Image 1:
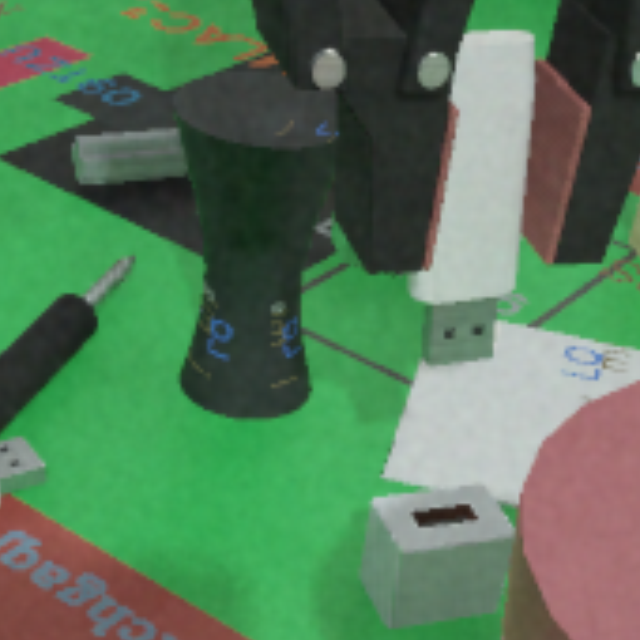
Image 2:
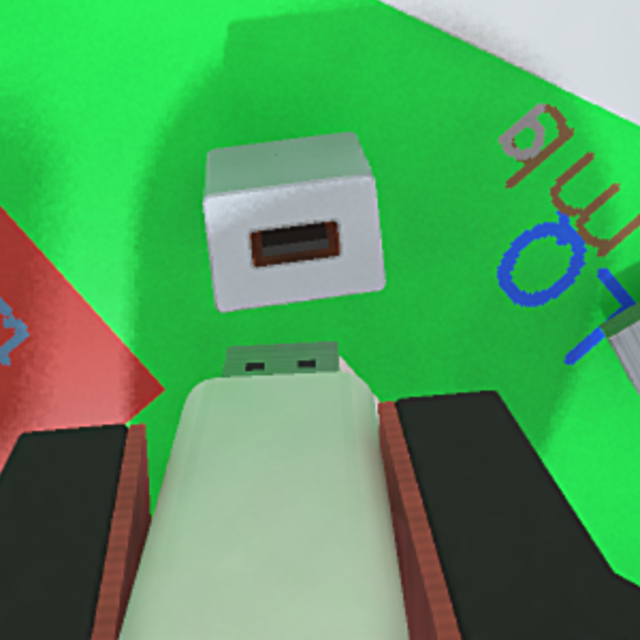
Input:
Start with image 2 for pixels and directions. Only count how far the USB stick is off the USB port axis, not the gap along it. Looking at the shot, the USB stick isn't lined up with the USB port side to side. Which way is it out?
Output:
Left
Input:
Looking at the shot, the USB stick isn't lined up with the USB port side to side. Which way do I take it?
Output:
Right
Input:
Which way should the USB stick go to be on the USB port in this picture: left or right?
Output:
right
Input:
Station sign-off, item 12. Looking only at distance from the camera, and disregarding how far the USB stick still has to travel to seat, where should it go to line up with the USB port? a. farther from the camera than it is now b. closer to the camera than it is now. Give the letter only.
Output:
a
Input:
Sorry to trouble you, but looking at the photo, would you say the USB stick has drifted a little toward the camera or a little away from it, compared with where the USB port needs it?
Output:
toward
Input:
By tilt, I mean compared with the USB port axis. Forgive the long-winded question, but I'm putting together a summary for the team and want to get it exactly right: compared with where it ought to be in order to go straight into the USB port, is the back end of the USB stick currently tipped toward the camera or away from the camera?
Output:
Toward
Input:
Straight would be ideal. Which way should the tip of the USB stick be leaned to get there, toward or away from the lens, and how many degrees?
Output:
Toward the lens, 7.8°
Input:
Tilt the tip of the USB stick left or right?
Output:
Left
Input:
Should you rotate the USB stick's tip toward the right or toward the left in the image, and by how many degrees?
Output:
Toward the left, 3.7°
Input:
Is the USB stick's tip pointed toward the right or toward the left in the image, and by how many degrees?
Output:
Toward the right, 3.7°
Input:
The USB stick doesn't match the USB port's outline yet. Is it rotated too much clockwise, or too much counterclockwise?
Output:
It's rotated too much clockwise.
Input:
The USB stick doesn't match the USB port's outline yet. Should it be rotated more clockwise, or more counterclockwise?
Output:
It should be rotated more counterclockwise.
